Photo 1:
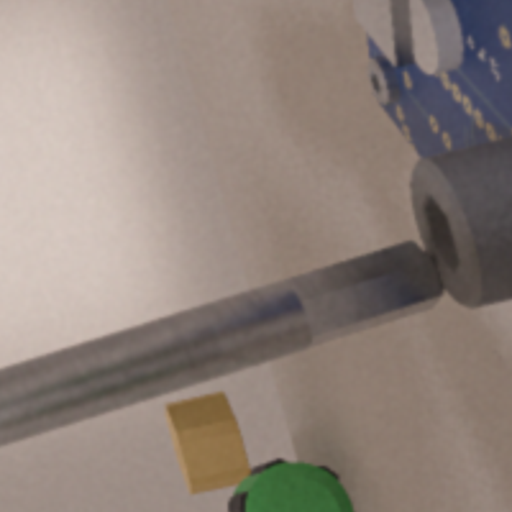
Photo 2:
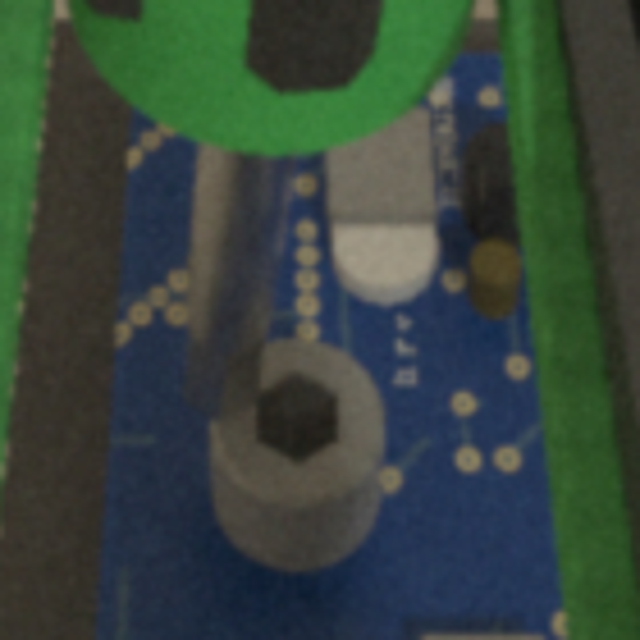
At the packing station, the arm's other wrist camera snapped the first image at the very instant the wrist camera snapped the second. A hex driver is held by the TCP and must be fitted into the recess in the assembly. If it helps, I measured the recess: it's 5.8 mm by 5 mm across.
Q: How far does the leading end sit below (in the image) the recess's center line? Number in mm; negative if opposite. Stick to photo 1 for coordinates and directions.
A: 2
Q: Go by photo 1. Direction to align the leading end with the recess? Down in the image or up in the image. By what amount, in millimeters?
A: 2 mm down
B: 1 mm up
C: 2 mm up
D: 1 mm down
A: C
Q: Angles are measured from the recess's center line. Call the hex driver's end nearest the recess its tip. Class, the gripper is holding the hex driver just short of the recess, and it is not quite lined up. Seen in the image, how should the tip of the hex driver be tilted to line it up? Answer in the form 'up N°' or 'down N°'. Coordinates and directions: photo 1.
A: down 4°
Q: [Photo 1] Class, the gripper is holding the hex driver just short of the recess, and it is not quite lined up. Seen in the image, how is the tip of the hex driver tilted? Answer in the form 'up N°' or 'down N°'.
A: up 4°
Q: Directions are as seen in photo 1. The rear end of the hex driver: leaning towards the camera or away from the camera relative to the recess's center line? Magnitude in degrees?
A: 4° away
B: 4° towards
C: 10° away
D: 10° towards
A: D
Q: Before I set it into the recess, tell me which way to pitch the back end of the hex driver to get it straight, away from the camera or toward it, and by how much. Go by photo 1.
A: Away from the camera by 10°
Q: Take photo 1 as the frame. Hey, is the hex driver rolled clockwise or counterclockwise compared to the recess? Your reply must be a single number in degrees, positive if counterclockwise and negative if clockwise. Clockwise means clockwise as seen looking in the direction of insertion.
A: 0
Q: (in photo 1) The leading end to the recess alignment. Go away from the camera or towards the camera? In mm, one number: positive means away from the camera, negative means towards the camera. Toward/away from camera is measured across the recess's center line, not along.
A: -4
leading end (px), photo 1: (425, 272)
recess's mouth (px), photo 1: (439, 234)
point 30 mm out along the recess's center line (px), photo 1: (6, 336)
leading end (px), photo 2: (220, 383)
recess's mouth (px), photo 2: (297, 415)
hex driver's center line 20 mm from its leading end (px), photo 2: (238, 227)
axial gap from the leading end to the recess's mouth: 1 mm
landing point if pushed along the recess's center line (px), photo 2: (220, 388)
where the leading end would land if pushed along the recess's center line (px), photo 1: (433, 271)
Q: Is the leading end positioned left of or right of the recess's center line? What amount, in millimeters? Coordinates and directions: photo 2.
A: 5 mm left
